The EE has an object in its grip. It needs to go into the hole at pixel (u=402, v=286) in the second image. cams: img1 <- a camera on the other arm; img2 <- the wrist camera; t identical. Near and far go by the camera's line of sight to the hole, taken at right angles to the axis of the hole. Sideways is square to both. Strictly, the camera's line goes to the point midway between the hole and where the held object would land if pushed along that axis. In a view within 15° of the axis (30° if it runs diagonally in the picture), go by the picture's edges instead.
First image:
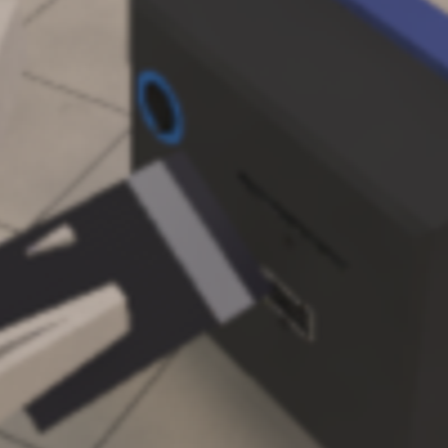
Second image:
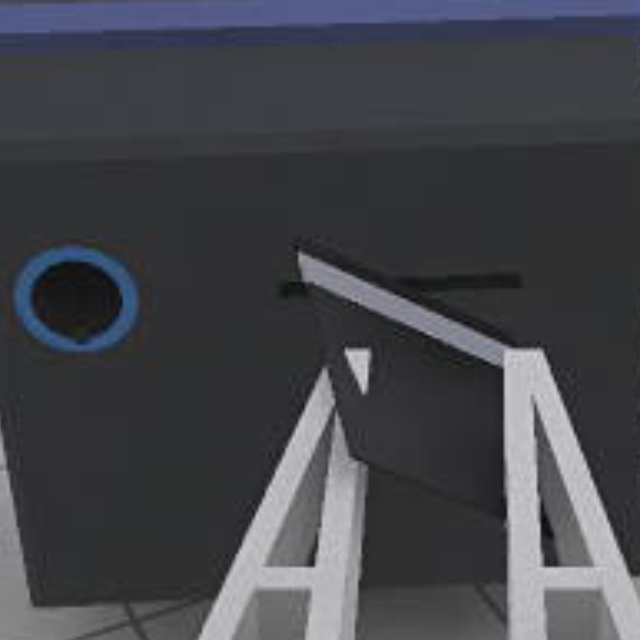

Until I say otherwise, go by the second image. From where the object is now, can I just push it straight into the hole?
No. Tilt the object's back end 7 degrees to the left and 4 degrees away from the viewer, pivoting on its tip. Turn it 31 degrees anticlockwise, as seen from its back end. Shift the object 6.1 mm away from the viewer. Then guide it straight in.
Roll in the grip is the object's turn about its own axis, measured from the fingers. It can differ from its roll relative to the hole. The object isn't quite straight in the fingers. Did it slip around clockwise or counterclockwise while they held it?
It slipped around clockwise, 31 degrees.
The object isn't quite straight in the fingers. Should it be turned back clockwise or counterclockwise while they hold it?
It should be turned back counterclockwise, 31 degrees.
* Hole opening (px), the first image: (289, 220)
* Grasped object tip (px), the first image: (227, 219)
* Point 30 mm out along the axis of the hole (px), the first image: (111, 312)
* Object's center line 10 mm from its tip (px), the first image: (172, 250)
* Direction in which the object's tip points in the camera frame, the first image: [0.66, -0.30, 0.69]
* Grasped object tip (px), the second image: (404, 287)
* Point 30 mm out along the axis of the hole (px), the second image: (417, 458)
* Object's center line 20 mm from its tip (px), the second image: (443, 387)
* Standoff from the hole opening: 11.1 mm
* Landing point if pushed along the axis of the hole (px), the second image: (399, 232)
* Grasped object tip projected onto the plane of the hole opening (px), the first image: (291, 187)
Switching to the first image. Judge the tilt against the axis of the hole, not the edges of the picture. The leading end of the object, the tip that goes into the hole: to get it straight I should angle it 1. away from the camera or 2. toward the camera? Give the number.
2
